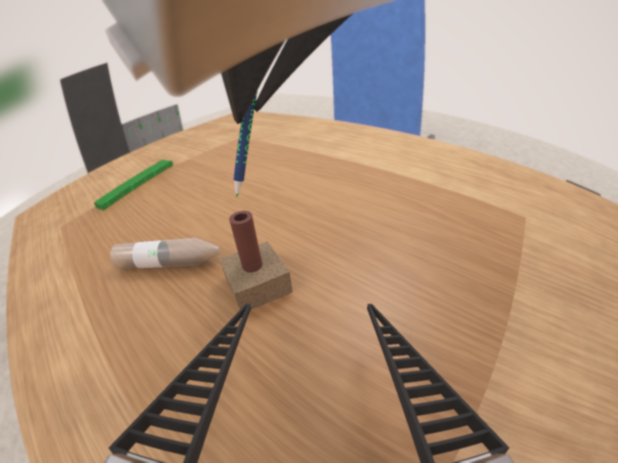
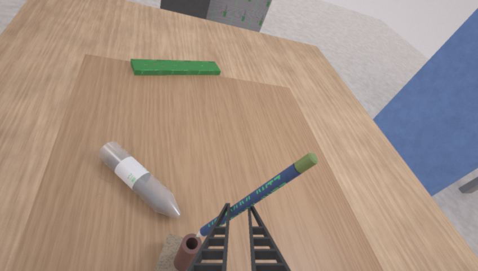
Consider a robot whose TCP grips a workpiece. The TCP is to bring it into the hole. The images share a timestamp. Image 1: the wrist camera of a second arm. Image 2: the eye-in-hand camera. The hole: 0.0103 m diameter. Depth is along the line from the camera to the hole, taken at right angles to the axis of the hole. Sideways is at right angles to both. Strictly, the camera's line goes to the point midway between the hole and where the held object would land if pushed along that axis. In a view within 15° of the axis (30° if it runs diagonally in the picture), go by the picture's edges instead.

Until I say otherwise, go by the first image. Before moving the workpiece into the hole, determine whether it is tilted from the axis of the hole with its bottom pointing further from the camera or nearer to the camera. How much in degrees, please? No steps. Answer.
8° nearer

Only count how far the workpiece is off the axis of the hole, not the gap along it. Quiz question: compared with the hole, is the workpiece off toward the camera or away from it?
Toward it

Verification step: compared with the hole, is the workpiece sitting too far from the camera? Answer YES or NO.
NO

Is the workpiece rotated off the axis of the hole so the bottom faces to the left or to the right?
left

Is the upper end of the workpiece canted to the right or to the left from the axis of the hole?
right
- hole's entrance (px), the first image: [240, 217]
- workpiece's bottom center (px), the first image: [236, 197]
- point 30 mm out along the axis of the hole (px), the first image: [232, 179]
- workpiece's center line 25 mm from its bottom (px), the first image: [241, 161]
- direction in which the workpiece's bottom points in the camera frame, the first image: [-0.19, 0.90, 0.39]
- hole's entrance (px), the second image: [191, 243]
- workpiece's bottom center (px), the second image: [195, 237]
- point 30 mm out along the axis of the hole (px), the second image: [199, 228]
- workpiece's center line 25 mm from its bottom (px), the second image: [212, 225]
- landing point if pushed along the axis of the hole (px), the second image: [191, 245]
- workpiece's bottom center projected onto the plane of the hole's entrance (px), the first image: [241, 218]

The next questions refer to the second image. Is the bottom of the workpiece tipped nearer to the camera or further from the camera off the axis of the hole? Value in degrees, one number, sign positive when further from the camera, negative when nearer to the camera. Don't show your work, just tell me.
-8
